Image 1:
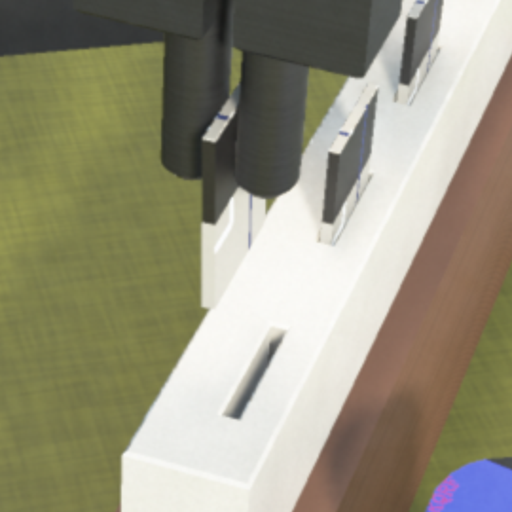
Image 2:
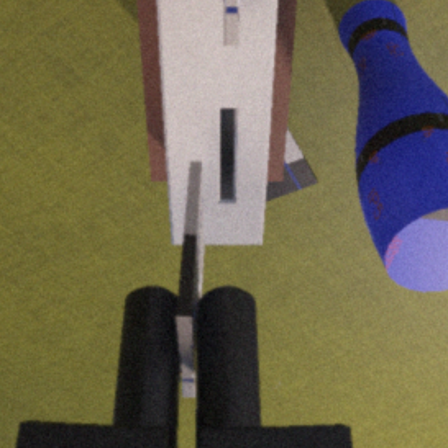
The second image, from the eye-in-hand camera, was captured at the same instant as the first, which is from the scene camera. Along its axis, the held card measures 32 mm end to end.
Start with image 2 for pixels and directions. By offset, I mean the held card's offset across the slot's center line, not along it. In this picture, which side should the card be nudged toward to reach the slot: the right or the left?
It should be nudged toward the right.

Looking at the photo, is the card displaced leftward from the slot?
Yes

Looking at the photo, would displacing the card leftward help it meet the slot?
No

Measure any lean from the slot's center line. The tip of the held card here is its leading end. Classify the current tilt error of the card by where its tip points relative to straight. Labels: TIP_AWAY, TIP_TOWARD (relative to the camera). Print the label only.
TIP_TOWARD

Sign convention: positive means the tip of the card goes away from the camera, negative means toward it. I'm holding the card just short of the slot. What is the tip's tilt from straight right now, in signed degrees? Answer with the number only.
-2

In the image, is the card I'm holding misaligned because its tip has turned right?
Yes

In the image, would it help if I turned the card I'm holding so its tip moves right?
No

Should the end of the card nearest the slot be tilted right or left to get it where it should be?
left

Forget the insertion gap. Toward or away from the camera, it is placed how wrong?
Too much toward the camera
